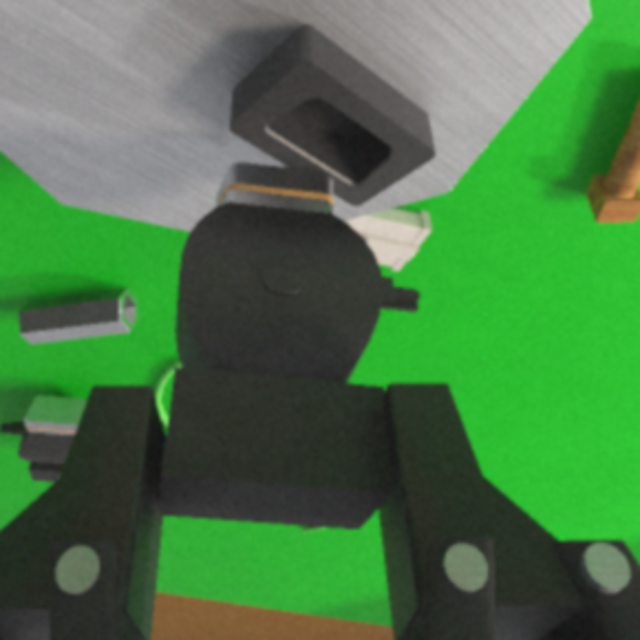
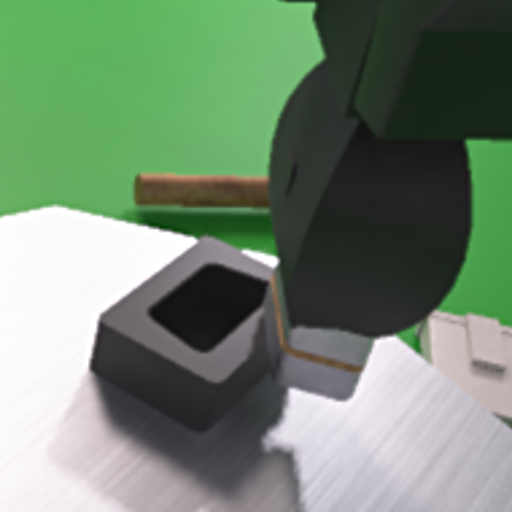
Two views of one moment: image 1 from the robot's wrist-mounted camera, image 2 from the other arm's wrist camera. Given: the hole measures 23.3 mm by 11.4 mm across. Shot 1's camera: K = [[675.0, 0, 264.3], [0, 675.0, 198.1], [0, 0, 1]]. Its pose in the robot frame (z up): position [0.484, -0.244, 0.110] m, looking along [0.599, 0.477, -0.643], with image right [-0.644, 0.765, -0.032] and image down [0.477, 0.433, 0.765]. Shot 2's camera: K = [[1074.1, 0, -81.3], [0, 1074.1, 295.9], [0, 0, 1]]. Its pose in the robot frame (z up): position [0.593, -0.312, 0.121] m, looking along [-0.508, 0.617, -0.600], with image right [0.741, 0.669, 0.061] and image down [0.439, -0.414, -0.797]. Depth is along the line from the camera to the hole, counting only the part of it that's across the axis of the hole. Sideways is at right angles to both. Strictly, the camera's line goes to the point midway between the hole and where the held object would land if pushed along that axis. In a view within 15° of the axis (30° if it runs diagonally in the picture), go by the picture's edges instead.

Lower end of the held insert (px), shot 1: (277, 184)
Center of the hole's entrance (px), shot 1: (333, 142)
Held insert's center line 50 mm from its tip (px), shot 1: (270, 447)
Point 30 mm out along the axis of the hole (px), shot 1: (340, 285)
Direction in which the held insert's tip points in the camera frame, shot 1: [0.03, -0.76, 0.64]
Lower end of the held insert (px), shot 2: (303, 348)
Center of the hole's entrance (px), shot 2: (211, 302)
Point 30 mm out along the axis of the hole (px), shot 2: (260, 126)
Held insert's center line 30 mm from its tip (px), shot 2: (367, 168)
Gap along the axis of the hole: 0.2 mm
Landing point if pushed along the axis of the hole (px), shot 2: (302, 349)
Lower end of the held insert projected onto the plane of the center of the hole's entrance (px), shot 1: (277, 183)
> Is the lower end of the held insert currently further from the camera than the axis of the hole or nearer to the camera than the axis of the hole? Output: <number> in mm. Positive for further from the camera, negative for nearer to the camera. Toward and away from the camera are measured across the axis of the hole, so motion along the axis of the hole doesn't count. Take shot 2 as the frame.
-4.8
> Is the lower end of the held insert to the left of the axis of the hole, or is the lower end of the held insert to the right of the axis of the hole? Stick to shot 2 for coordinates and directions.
Right
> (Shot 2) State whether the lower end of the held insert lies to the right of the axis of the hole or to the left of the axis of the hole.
Right
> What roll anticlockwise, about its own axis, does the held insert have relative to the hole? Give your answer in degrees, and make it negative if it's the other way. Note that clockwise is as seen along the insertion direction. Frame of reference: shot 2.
32
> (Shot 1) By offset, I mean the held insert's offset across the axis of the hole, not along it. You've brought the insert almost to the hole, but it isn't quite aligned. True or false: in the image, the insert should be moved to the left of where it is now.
False
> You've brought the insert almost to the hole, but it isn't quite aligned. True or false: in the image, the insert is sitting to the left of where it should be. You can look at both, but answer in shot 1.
True
